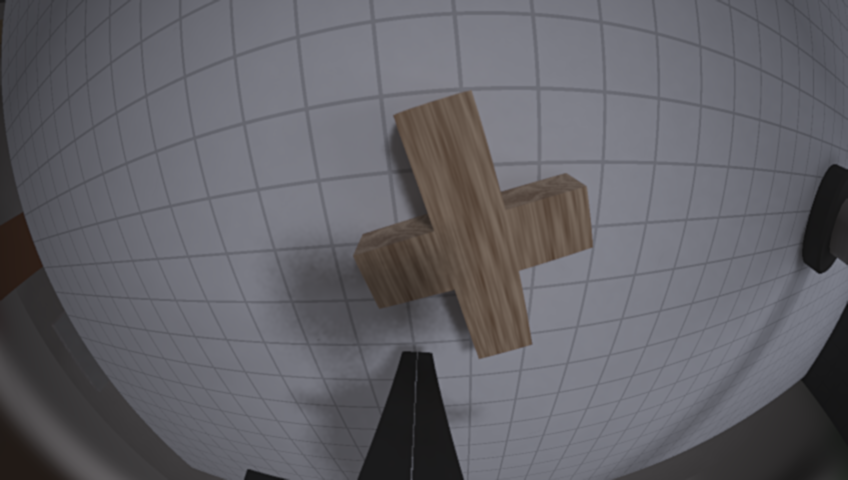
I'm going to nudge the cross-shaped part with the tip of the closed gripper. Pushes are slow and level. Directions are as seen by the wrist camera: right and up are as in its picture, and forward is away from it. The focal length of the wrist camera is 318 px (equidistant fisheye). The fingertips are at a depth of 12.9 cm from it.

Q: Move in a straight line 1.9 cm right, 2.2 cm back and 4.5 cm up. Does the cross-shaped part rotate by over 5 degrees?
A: No.

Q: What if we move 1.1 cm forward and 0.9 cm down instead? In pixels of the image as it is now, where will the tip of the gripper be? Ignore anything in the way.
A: [417, 364]

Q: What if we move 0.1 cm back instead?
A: [417, 356]

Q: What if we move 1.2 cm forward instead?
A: [417, 345]

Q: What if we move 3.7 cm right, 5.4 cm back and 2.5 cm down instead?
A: [533, 479]
